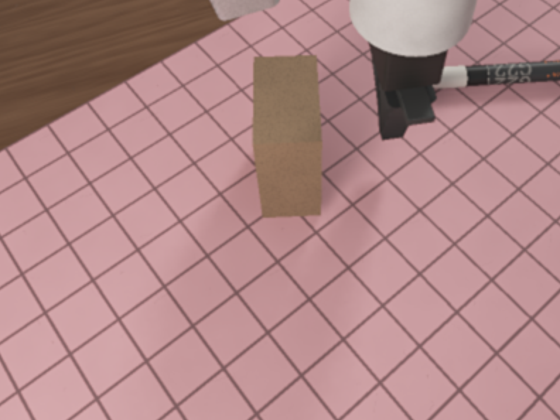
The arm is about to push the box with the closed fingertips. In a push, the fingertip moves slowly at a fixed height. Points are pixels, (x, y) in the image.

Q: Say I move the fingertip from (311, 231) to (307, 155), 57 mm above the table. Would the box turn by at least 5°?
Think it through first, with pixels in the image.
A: In the image, it goes mostly up.
The center of mass is at (288, 139). Projected to the push's height, it's at (288, 128).
The push's line passes right of the center of mass.
Pushing up, right of the center of mass, turns it counterclockwise.
Answer: Yes.
